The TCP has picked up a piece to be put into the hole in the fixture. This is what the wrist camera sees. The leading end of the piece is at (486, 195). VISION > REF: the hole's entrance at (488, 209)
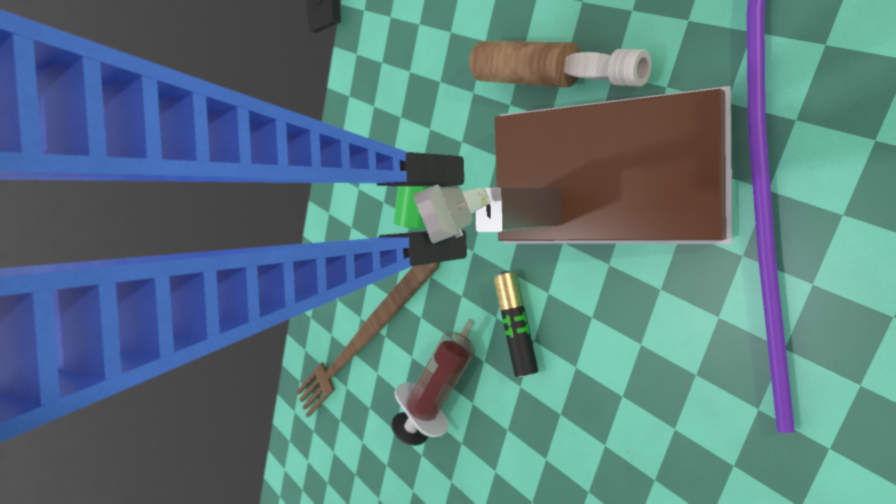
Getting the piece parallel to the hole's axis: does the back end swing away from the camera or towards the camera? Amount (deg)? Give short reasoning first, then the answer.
Tip at (486, 195)
50 mm back along its center line: (442, 211)
If it were straight, that would be at (386, 196)
The difference has a component of 48.9 px towards the camera
At about 3.1 px/mm, that's 48.9 / 3.1 = 15.8 mm
Its back end leans asin(15.8 / 50) = 18° that way, so its tip points away from the camera
=> 18° away
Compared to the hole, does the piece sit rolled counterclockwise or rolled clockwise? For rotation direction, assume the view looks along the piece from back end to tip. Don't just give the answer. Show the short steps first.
Across its tip, its midline runs from (483, 188) to (489, 203)
Matched to the hole, that would run from (486, 187) to (487, 203)
So it's rolled about 18° counterclockwise
=> counterclockwise
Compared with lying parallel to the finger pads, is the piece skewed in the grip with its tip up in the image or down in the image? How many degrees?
5° up
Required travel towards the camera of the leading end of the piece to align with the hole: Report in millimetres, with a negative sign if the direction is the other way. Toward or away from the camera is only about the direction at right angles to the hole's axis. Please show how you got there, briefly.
Tip at (486, 195), hole at (488, 209)
Gap along the axis ≈ 1.8 mm
Pushed straight in, it lands at (489, 195)
Its miss has a component of 1.6 px towards the camera
Scale that way ≈ 2.64 px/mm
Offset = 1.6 / 2.64 = 0.6 mm
=> -0.6
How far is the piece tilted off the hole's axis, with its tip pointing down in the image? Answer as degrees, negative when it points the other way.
-5
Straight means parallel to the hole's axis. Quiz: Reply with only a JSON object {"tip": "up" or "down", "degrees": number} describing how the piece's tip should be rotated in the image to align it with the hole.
{"tip": "down", "degrees": 5}
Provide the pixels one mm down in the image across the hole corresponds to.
3.1
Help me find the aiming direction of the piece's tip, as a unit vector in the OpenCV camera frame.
[0.28, -0.16, 0.95]
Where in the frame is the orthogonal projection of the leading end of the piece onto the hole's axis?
(485, 209)
